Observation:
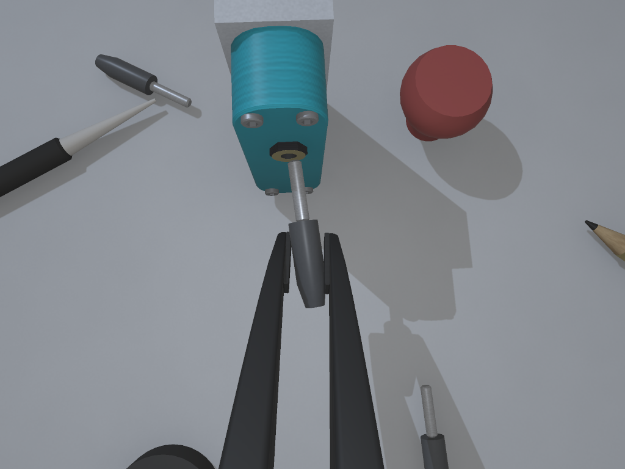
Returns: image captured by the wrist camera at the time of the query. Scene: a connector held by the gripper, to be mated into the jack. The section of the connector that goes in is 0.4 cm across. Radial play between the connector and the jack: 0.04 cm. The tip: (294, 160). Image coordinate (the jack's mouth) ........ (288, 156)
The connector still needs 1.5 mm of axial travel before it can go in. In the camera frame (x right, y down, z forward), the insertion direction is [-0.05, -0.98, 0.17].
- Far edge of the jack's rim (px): (288, 158)
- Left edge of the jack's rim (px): (280, 156)
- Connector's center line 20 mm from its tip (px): (303, 228)
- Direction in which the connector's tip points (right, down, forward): [-0.14, -0.99, 0.05]
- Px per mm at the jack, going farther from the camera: 1.2
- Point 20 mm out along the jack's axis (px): (291, 223)
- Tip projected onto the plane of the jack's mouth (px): (294, 155)
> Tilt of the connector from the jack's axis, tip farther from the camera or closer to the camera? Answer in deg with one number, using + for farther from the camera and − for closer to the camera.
-7
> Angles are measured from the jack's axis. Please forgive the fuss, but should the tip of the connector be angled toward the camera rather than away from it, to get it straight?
No
